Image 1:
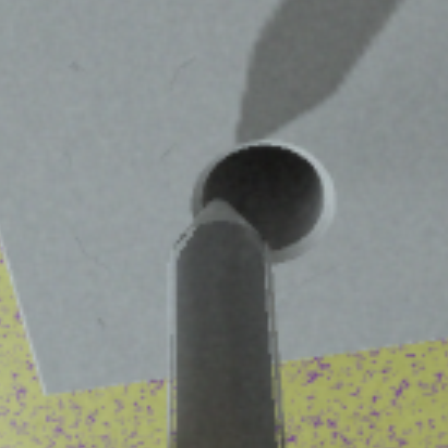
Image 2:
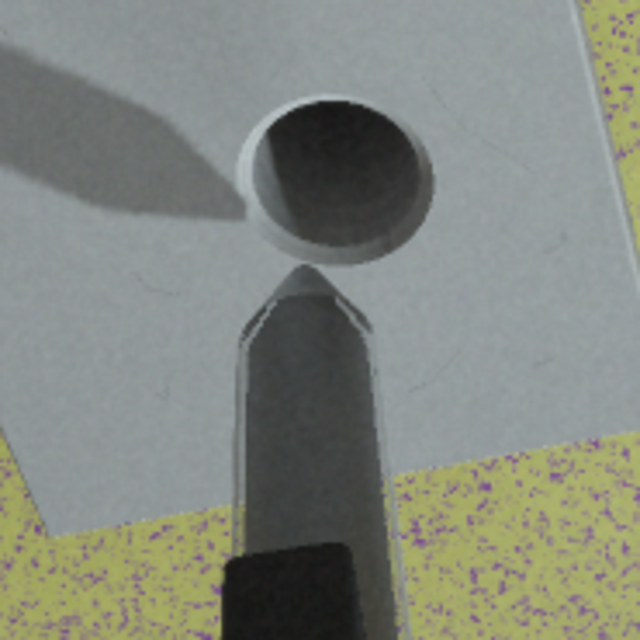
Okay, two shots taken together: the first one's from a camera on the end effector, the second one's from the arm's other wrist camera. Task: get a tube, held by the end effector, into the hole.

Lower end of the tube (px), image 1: [218, 209]
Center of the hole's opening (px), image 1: [263, 204]
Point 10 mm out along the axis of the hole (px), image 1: [267, 245]
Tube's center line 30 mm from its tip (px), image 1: [224, 378]
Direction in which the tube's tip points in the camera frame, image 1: [0.02, -0.60, 0.80]
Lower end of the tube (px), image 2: [304, 278]
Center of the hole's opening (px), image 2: [334, 182]
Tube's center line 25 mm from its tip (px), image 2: [313, 482]
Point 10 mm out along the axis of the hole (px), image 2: [327, 246]
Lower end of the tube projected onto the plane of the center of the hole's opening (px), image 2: [310, 237]
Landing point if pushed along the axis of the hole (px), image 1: [217, 184]

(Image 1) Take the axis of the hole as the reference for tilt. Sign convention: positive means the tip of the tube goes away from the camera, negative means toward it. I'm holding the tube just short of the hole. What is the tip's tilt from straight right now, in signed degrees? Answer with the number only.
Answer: -6

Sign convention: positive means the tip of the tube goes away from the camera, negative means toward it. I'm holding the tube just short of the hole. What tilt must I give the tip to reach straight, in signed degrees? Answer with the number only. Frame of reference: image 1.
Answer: 6

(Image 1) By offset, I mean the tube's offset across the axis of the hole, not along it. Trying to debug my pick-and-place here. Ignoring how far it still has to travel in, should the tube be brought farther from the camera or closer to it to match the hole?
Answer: Farther

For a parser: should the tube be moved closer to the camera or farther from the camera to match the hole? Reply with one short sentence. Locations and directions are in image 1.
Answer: It should be moved farther from the camera.

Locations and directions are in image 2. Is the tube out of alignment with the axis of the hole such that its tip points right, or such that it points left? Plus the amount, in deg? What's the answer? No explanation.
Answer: Left, 6°

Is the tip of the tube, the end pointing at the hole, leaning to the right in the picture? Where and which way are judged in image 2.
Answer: No
